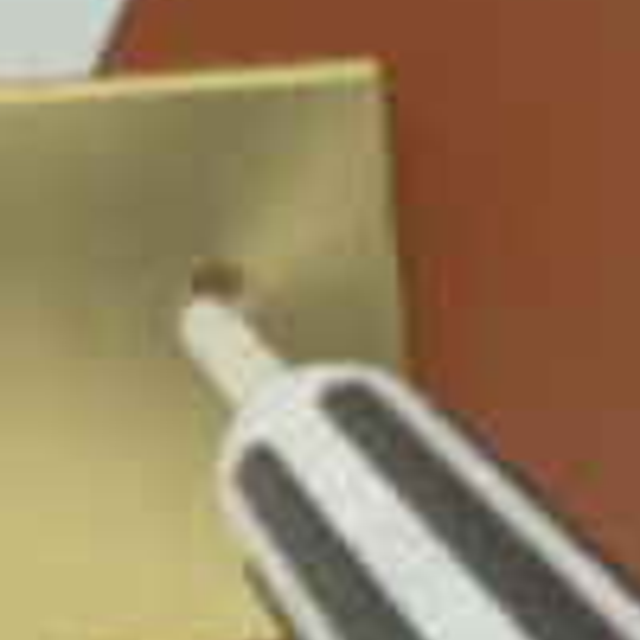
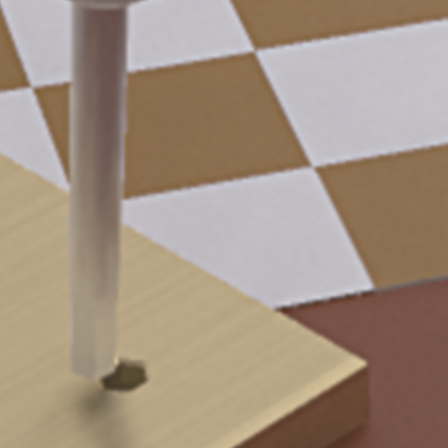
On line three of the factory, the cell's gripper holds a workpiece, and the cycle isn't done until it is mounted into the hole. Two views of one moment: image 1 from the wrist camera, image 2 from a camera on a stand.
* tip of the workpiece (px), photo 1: (205, 322)
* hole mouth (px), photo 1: (218, 287)
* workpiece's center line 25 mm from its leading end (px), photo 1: (270, 399)
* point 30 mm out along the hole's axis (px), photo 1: (198, 382)
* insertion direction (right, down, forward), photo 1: [-0.22, -0.21, 0.95]
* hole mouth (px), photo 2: (123, 375)
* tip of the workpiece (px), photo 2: (92, 364)
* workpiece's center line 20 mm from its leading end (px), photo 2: (96, 189)
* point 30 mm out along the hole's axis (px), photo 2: (80, 67)
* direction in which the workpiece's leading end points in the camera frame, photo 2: [-0.17, 0.61, 0.77]
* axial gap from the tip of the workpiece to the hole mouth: 2 mm
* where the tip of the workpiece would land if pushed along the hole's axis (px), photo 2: (94, 381)
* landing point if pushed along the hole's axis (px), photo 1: (206, 317)
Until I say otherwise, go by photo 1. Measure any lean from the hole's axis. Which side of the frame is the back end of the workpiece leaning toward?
Right
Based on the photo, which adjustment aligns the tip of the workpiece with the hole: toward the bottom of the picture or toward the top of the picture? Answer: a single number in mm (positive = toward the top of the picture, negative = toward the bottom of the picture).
2
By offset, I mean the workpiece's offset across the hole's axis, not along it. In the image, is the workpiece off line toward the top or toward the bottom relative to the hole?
Toward the bottom
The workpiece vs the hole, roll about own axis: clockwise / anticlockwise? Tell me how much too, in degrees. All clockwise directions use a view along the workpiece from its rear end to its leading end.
clockwise, 6 degrees
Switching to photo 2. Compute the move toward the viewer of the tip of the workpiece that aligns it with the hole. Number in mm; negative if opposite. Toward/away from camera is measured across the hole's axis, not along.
0
